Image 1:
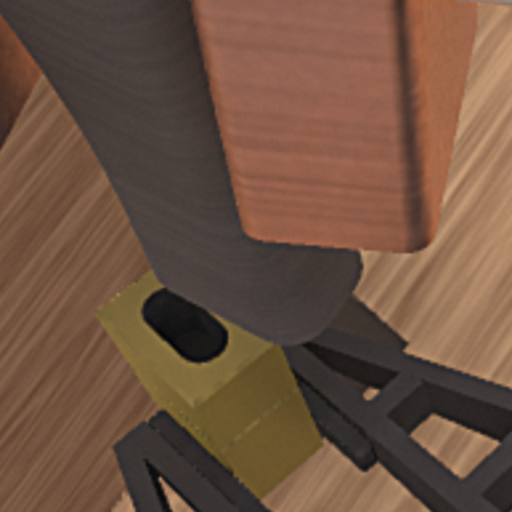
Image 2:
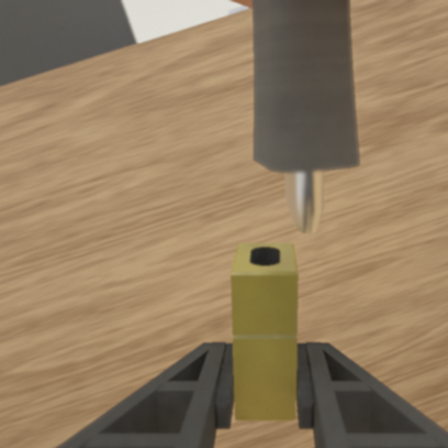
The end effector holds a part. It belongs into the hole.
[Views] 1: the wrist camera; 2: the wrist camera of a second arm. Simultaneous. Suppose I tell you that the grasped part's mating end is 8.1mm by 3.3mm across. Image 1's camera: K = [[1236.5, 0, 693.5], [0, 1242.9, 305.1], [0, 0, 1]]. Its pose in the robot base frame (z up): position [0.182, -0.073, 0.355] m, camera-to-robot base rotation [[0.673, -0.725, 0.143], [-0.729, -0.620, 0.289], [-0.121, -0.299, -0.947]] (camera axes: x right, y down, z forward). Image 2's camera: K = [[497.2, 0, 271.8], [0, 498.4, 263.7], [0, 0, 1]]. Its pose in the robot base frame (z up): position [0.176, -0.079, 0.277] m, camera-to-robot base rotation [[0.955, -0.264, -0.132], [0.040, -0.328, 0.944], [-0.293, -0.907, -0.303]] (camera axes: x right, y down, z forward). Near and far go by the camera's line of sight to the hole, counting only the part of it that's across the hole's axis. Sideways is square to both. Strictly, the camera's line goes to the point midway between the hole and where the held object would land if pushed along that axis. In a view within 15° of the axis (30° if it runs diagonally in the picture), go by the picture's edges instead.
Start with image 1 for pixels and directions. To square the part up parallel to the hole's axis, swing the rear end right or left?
Right
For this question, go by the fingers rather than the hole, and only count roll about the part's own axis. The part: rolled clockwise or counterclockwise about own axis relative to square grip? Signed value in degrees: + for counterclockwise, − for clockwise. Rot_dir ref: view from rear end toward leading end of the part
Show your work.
Across its leading end, its midline runs from (276, 321) to (290, 302)
Square in the fingers, that would run from (281, 322) to (285, 300)
So it's rolled about 25° clockwise
=> -25
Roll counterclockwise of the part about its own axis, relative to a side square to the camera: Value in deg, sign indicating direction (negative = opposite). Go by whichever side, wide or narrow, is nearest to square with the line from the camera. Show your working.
Across its leading end, its midline runs from (276, 321) to (290, 302)
Square to the camera, that would run from (272, 317) to (294, 306)
So it's rolled about 31° counterclockwise
=> 31
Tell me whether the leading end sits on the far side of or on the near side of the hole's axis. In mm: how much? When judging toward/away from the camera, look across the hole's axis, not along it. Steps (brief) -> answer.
Image 1: leading end at (283, 311), hole at (184, 324)
Image 2: leading end at (305, 228), hole at (265, 255)
Let g be the gap along the axis, d the offset away from image 1's camera, and s the offset to the right in image 1
s ≈ 7.7 mm
In image 1 it looks -2.6 mm out along the axis: 0.55 g + 0.83 d - 0.05 s = -2.6
In image 2 it looks 3.4 mm out along the axis: 0.95 g + 0.3 d - 0.1 s = 3.4
Solving: g = 6.6 mm, d = -7.1 mm
=> 7.1 mm to the near side
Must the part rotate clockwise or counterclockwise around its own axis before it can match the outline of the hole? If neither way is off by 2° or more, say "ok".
Clockwise
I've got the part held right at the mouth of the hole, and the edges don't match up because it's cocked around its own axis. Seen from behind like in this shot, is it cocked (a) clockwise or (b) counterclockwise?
b
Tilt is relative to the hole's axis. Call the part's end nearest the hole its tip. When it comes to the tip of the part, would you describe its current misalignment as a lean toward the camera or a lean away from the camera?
Away
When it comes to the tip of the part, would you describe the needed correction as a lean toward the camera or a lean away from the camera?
Toward
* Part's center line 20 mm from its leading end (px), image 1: (215, 180)
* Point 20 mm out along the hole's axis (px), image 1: (111, 193)
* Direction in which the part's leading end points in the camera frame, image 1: [-0.06, 0.46, 0.89]
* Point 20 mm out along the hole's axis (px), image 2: (264, 113)
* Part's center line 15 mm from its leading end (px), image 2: (301, 101)
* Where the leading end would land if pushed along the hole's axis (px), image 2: (303, 277)
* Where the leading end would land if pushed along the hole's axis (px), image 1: (298, 348)
